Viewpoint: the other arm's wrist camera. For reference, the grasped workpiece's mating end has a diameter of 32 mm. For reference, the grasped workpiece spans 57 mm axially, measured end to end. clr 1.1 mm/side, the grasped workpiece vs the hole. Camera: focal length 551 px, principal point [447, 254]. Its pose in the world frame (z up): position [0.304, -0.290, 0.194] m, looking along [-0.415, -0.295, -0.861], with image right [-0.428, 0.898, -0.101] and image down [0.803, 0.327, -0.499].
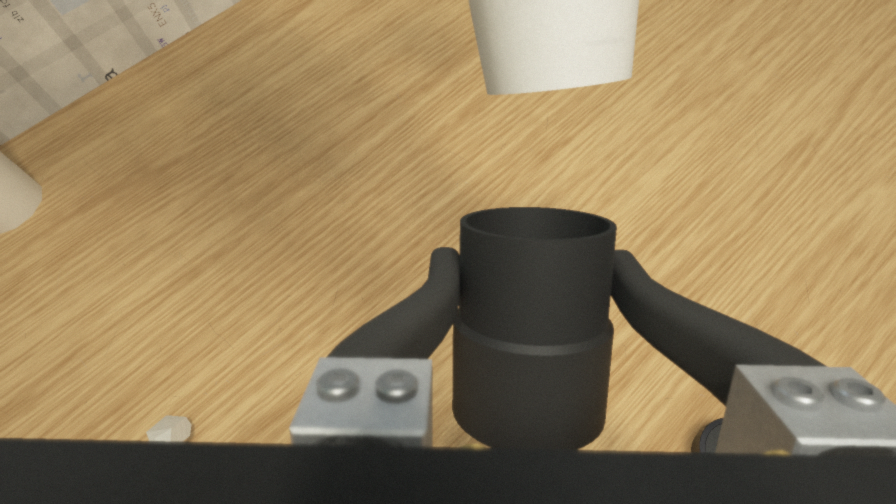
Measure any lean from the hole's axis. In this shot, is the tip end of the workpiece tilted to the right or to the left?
It's tilted to the right.

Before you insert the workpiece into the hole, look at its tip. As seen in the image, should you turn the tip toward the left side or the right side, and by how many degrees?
The left side, 7 degrees

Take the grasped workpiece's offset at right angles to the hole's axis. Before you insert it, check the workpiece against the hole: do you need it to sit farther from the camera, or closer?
Closer

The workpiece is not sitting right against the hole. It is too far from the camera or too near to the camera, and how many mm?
Too far from the camera, by 1.7 mm.

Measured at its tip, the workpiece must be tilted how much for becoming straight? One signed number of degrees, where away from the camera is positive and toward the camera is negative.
-4°

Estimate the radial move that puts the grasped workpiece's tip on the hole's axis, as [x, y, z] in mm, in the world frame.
[2.1, -2.6, 1.1]

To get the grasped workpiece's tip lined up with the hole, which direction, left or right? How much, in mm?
3.1 mm left

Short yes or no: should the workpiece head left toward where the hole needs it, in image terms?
Yes

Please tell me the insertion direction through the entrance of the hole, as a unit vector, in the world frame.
[0.66, 0.23, -0.72]
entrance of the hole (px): [536, 221]
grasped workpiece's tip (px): [557, 85]
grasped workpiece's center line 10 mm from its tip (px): [554, 38]
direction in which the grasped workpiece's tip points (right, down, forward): [0.12, 0.94, 0.32]
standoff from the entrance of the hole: 31.3 mm
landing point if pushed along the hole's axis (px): [549, 220]
